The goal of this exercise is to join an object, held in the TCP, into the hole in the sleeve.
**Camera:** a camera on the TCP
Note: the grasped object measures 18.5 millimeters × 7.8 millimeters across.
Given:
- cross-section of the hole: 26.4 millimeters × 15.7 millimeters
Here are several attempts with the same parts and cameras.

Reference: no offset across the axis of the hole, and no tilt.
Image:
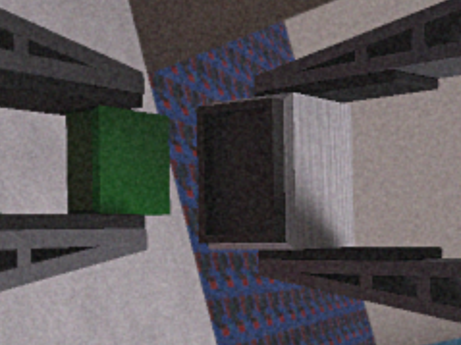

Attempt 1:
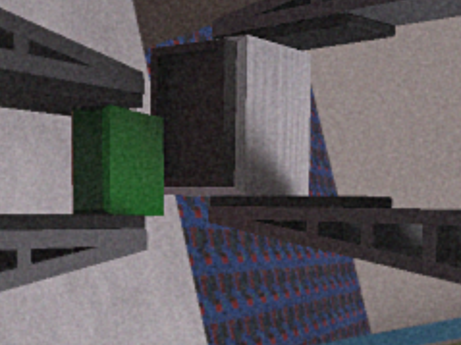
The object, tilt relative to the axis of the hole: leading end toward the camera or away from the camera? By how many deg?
10° away
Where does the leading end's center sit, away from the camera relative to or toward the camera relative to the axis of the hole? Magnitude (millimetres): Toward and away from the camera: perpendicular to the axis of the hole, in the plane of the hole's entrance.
6.1 mm toward
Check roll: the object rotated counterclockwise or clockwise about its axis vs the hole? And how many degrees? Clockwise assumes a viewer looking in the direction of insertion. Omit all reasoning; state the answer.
2° counterclockwise
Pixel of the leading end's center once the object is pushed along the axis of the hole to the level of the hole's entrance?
(202, 172)
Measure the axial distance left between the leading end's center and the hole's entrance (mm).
17.8

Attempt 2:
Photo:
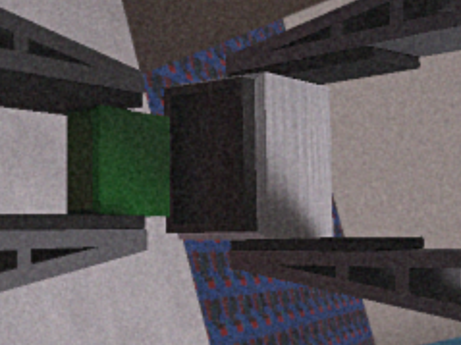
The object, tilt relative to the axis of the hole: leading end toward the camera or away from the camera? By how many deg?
0°
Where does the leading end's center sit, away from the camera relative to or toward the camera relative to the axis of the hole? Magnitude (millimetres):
1.2 mm away
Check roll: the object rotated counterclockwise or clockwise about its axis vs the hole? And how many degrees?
0°
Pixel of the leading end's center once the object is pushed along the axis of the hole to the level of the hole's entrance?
(196, 171)
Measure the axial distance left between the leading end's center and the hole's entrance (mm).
13.0

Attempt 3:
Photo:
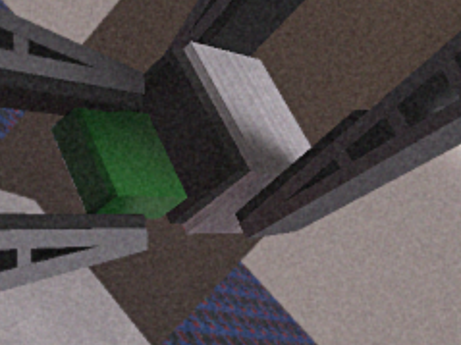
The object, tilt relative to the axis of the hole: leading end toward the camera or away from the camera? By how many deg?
0°
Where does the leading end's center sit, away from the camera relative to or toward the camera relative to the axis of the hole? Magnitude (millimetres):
5.6 mm toward
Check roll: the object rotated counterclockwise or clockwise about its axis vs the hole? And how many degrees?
2° clockwise
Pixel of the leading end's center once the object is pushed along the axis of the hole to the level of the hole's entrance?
(189, 168)
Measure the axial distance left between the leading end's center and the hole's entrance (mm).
10.6

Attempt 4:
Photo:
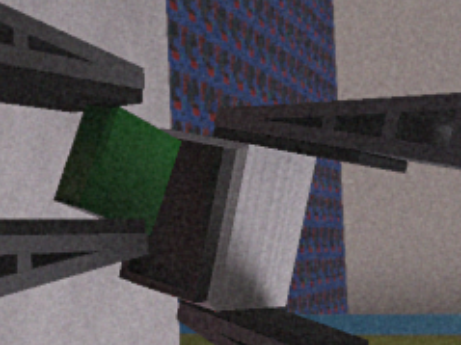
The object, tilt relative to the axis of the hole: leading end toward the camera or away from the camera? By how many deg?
1° away
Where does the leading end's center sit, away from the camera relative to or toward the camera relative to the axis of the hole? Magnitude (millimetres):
0.5 mm toward
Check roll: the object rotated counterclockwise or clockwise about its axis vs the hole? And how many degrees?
0°
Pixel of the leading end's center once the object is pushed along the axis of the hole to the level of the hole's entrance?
(173, 188)
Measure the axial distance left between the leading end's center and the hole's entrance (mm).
6.5

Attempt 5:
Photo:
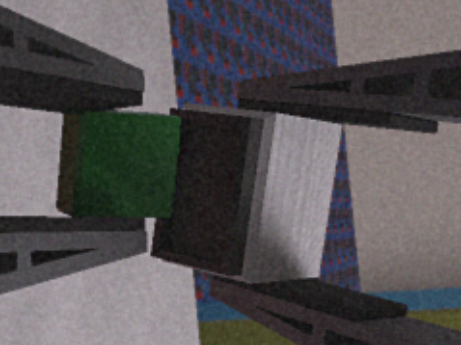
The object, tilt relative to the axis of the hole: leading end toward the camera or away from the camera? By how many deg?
17° toward
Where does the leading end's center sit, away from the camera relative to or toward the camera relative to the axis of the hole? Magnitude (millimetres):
0.9 mm away
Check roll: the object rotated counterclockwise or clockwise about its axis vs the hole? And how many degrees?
1° clockwise
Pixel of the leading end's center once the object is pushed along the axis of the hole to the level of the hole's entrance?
(196, 167)
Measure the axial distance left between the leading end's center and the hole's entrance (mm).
9.0

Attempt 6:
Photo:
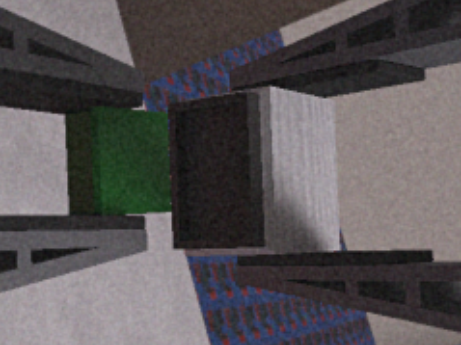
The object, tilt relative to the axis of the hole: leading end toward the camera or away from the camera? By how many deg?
0°
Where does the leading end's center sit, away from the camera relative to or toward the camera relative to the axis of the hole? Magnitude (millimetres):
3.2 mm away
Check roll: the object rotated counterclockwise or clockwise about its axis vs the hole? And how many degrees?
1° clockwise
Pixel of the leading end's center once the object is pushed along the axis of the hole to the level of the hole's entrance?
(196, 166)
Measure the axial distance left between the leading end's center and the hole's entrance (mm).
12.8

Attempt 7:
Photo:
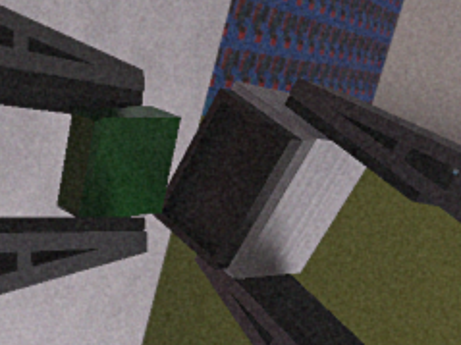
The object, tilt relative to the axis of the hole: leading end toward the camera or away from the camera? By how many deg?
5° toward
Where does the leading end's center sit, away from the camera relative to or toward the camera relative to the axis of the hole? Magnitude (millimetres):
4.8 mm away
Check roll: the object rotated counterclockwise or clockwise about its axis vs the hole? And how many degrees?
15° counterclockwise
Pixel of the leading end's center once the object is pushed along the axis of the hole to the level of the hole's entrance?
(198, 162)
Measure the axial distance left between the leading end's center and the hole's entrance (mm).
12.4
